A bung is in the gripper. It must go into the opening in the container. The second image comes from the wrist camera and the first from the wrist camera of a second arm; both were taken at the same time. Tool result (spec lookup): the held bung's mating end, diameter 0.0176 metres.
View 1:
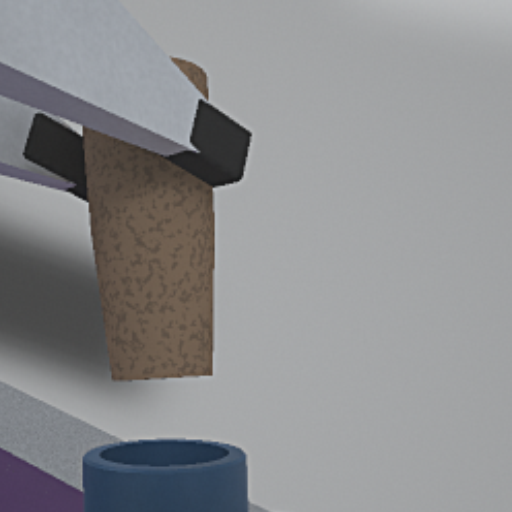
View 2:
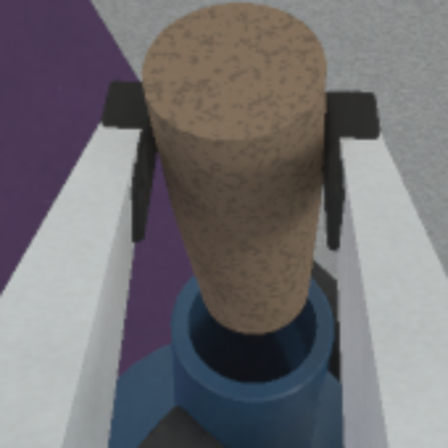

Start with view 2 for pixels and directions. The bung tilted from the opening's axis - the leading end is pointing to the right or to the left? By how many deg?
Right, 5°
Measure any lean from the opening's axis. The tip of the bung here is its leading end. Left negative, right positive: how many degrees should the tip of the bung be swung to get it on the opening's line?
-5°
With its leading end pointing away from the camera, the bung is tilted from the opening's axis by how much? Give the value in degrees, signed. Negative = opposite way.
-1
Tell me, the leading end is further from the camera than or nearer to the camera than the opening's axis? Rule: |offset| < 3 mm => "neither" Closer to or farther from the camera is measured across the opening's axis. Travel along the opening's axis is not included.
neither
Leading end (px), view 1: (162, 378)
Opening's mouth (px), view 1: (163, 452)
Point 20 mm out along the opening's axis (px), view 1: (159, 308)
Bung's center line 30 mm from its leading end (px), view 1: (148, 168)
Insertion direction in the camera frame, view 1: [0.03, 1.00, -0.02]
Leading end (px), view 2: (255, 285)
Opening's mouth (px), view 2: (252, 323)
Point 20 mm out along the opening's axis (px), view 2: (258, 247)
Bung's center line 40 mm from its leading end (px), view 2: (235, 82)
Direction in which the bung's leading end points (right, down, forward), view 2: [0.06, 0.63, 0.78]
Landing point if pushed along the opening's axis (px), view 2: (252, 322)
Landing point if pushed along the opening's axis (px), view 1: (164, 452)
